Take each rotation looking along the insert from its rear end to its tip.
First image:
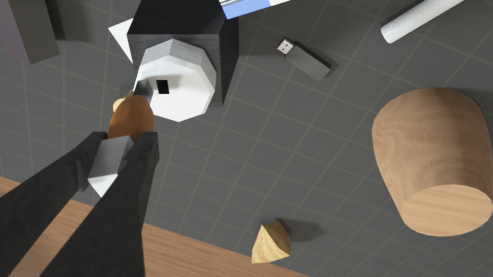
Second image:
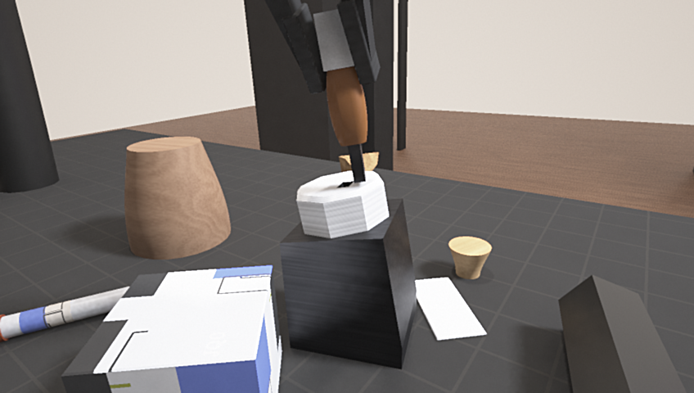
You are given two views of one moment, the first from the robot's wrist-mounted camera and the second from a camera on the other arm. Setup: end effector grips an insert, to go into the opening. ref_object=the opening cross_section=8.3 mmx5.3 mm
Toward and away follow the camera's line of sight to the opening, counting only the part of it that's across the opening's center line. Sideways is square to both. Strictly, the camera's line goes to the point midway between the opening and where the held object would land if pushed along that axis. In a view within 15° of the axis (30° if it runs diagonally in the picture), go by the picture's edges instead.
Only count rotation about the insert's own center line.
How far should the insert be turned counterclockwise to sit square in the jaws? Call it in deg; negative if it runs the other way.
-14
